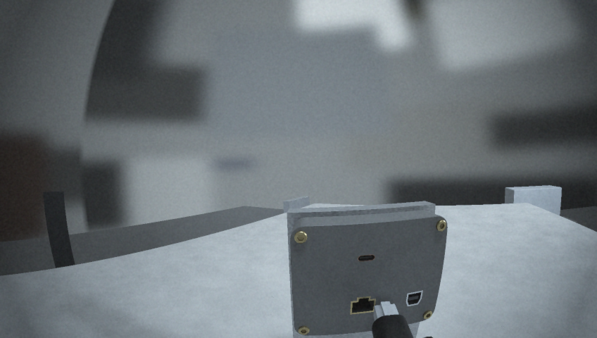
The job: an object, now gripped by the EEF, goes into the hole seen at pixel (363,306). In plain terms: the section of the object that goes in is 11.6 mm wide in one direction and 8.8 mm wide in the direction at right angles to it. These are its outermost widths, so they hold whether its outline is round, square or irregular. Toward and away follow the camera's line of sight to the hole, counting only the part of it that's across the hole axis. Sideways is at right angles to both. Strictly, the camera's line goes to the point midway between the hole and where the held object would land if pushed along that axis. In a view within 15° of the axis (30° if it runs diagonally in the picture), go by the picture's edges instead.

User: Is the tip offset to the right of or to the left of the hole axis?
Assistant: right
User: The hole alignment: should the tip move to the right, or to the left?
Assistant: left
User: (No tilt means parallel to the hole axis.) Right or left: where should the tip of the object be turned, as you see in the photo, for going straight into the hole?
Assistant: left
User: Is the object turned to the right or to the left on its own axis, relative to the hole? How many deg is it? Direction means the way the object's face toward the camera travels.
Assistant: 0 degrees
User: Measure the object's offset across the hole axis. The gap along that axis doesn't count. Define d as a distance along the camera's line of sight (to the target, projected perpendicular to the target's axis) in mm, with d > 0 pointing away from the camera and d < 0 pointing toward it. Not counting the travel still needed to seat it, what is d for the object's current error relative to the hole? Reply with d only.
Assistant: 6.3
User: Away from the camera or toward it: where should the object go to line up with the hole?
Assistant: Toward it
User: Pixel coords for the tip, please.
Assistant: [383, 309]
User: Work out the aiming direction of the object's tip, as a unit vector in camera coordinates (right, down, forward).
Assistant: [0.15, 0.00, 0.99]
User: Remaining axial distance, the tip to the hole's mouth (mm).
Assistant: 2.8 mm
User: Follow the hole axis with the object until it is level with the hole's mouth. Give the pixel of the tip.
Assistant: [382, 306]
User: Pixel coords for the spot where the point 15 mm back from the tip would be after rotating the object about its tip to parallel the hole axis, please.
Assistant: [392, 324]
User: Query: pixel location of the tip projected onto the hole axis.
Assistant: [364, 309]
